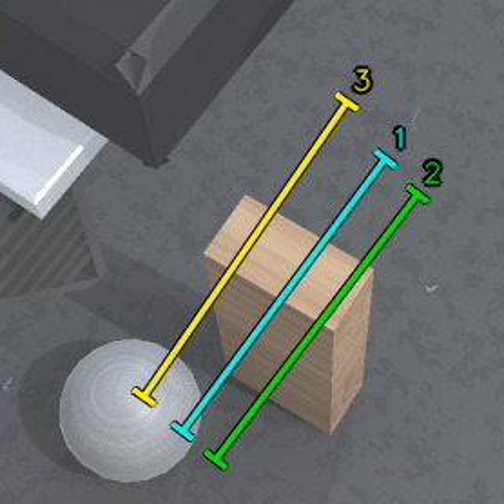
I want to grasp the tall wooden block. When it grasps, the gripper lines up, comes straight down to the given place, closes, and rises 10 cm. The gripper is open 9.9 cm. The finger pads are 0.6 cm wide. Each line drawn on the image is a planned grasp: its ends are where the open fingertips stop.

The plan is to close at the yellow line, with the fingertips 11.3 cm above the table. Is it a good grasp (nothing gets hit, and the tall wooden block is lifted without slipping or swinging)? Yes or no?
No
